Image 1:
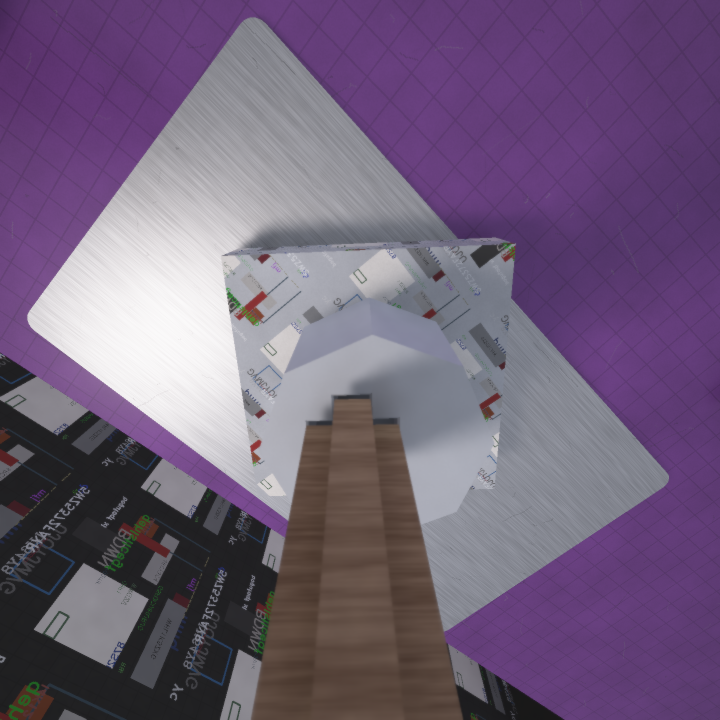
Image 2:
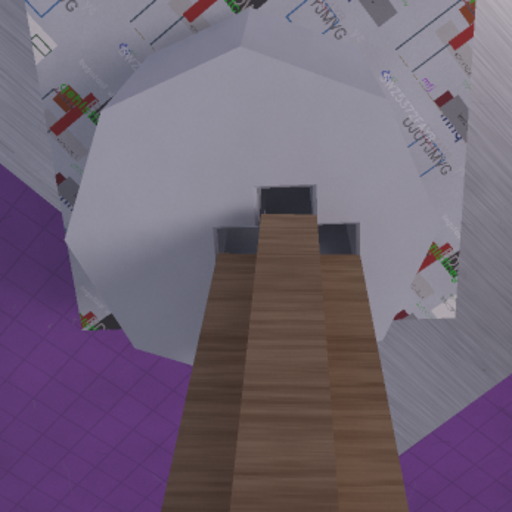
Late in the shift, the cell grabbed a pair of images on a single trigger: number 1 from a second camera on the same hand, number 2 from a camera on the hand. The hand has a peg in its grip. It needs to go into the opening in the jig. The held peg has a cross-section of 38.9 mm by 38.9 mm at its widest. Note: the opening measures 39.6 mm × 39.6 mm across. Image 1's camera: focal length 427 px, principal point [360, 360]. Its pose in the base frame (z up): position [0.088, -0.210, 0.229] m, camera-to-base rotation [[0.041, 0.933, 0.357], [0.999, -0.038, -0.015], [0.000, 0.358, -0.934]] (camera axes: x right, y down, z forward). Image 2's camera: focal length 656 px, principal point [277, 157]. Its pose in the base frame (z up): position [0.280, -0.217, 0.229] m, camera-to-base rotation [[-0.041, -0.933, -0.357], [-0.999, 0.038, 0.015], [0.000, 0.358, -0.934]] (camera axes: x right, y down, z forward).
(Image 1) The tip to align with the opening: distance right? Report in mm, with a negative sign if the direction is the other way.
0

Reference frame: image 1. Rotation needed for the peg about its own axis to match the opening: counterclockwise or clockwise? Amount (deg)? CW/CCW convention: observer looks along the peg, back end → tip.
Counterclockwise, 2°

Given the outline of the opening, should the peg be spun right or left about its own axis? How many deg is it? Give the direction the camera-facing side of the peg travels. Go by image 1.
Left, 2°

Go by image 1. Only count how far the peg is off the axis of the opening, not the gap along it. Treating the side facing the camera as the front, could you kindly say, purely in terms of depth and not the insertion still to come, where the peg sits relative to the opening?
In front of it
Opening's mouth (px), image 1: [353, 435]
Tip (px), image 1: [352, 440]
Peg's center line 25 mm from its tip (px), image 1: [353, 476]
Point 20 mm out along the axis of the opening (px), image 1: [352, 461]
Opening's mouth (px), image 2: [287, 251]
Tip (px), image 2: [288, 277]
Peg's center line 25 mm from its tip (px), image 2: [287, 332]
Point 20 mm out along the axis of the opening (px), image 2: [288, 289]
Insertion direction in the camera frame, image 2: [0.00, -0.36, 0.93]
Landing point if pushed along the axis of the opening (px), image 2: [288, 261]
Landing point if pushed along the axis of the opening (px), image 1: [353, 429]
